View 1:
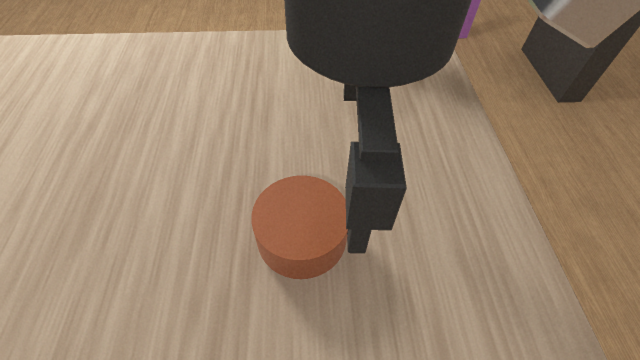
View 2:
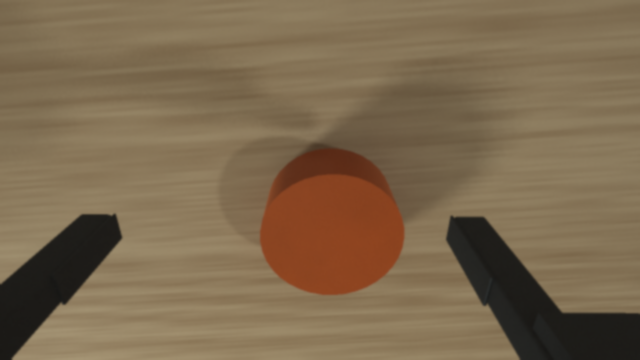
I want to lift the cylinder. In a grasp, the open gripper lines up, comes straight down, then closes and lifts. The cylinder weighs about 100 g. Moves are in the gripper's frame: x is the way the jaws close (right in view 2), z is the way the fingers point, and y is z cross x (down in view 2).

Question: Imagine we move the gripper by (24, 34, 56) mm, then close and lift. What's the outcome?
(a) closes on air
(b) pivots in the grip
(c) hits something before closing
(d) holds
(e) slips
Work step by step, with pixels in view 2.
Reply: Open fingertips: (236, 223) and (446, 224)
Their height above the table: 16 mm
Way in: clear.
The fingers overlap it by 16 mm from their tips.
Width at the pads: 67 mm
Once gripped, the pads press on it head-on.
Weight: about 100 g
Center of mass: (330, 221), 2 mm horizontally from the middle of where it's gripped
The pads can hold that.
Answer: d
